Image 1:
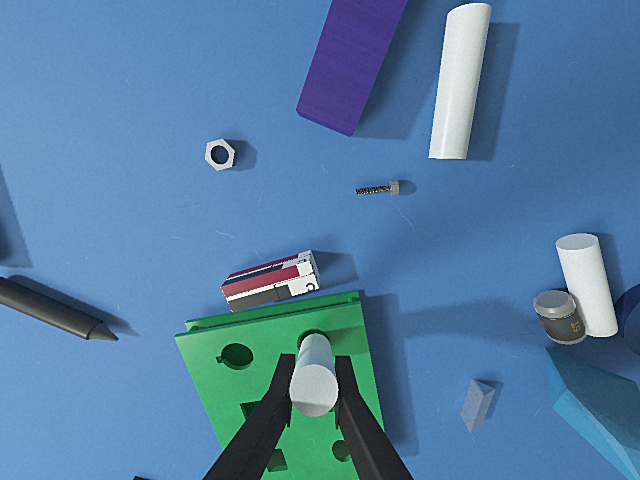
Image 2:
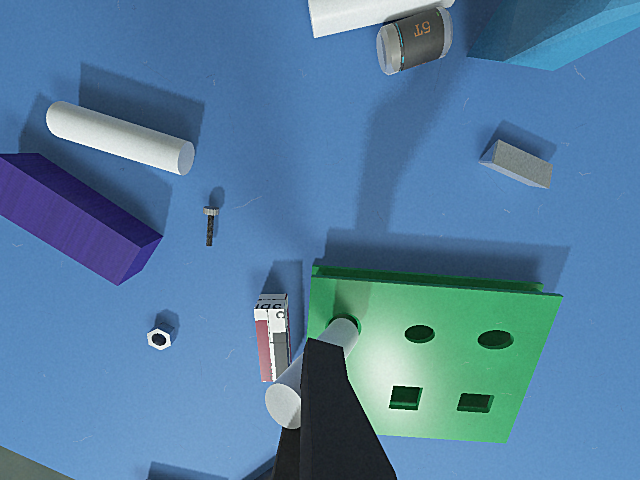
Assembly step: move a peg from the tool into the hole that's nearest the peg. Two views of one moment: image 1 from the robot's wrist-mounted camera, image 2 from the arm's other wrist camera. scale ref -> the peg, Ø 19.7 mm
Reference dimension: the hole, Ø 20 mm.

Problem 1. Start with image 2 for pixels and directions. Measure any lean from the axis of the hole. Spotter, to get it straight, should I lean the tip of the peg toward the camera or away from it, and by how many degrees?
Toward the camera, 12°

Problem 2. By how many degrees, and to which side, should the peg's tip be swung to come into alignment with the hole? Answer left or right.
24 degrees, left
